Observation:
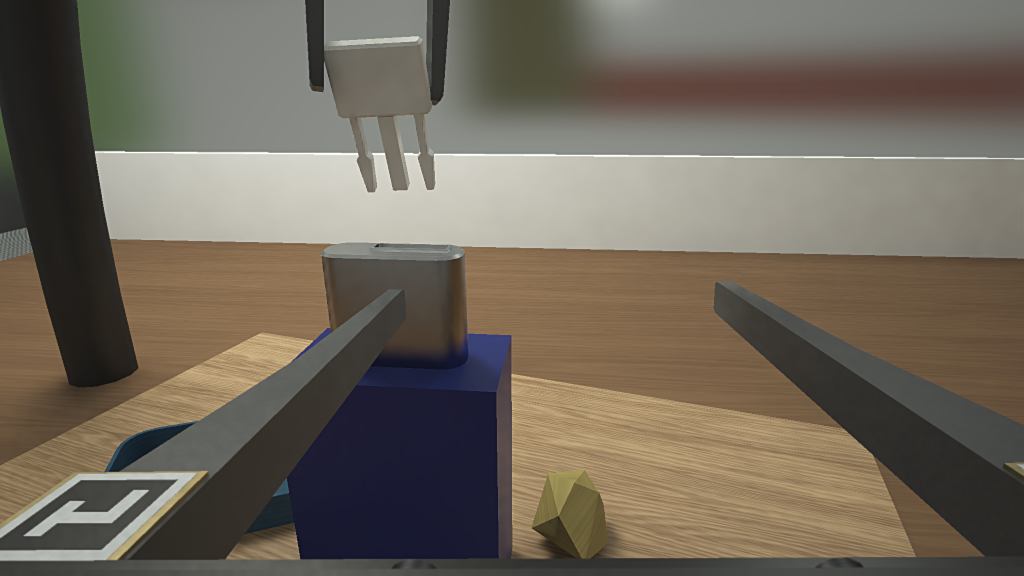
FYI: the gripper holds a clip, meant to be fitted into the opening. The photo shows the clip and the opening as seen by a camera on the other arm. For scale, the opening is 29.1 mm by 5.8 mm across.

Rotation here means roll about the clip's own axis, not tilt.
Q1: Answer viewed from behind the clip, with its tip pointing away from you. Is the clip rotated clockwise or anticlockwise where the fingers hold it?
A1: clockwise
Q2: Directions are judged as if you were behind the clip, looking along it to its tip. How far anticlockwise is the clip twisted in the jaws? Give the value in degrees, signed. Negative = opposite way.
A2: -17
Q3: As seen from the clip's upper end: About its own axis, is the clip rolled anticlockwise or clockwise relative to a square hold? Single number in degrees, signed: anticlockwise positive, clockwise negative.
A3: -17
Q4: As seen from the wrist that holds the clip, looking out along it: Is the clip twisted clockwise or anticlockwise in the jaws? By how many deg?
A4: clockwise, 17°
